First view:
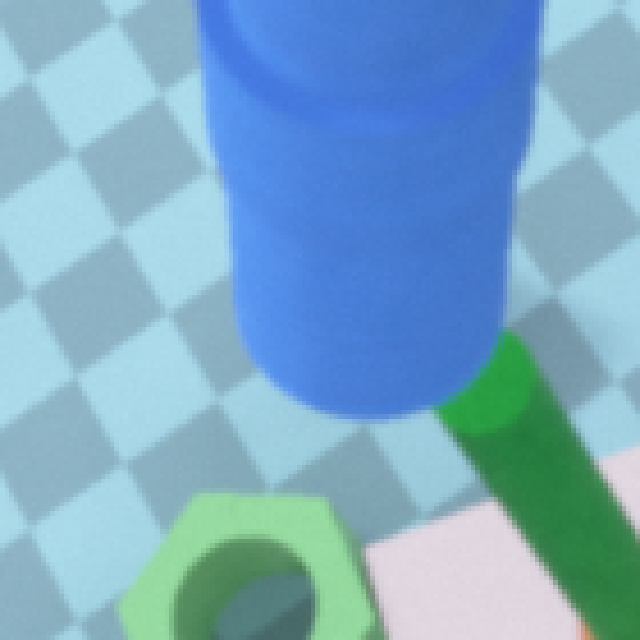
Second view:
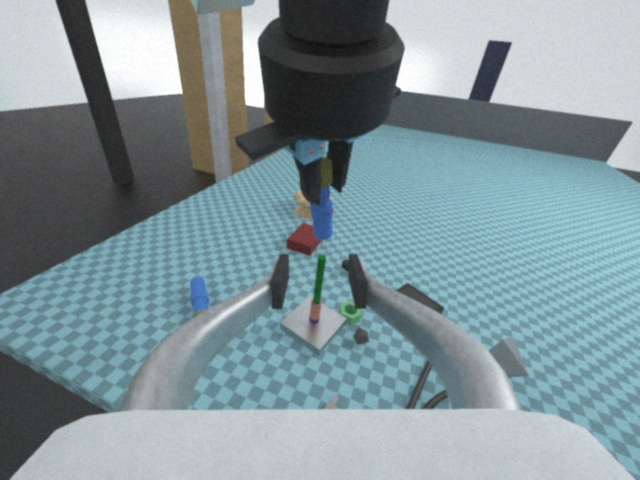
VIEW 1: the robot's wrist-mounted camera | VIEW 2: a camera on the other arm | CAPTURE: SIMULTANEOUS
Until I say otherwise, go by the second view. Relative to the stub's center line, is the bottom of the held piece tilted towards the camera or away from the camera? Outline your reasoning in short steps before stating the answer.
Bottom at [323, 233]
30 mm back along its center line: [321, 210]
If it were straight, that would be at [326, 206]
The difference has a component of 3.6 px towards the camera
At about 0.5 px/mm, that's 3.6 / 0.5 = 7.2 mm
Its top leans asin(7.2 / 30) = 14° that way, so its bottom points away from the camera
Final answer: away
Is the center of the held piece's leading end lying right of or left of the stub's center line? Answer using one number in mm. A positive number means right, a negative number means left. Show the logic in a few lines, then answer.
Bottom at [323, 233], stub at [322, 256]
Gap along the axis ≈ 25.6 mm
Pushed straight on, it lands at [320, 254]
Its miss has a component of 1.4 px left
Scale that way ≈ 0.97 px/mm
Offset = 1.4 / 0.97 = 1.4 mm
Final answer: -1.4
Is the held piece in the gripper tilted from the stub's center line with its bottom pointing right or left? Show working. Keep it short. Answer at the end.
Bottom at [323, 233]
30 mm back along its center line: [321, 210]
If it were straight, that would be at [326, 206]
The difference has a component of 4.5 px left
At about 1.09 px/mm, that's 4.5 / 1.09 = 4.1 mm
Its top leans asin(4.1 / 30) = 8° that way, so its bottom points right
Final answer: right
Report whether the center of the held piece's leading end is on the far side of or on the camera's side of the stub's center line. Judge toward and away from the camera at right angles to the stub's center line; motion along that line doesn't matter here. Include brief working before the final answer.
The second view: bottom at [323, 233], stub at [322, 256]
The first view: bottom at [370, 295], stub at [479, 378]
Let g be the gap along the axis, d the offset away from the second view's camera, and s the offset to the right in the second view
s ≈ -1.5 mm
In the second view it looks 22.7 mm out along the axis: 0.8 g + 0.6 d = 22.7
In the first view it looks -3.1 mm across the axis (right is positive): -0.96 d - 0.28 s = -3.1
Solving: g = 25.6 mm, d = 3.7 mm
Final answer: far side
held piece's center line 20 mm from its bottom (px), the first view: [370, 143]
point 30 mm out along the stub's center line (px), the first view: [373, 216]
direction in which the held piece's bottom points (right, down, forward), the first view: [0.00, 0.61, 0.79]
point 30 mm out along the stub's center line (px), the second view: [325, 232]
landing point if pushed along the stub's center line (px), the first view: [461, 427]
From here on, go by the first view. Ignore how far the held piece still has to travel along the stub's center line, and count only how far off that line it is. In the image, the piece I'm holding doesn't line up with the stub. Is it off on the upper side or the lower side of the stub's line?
lower
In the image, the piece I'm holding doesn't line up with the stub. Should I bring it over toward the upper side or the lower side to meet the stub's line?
upper
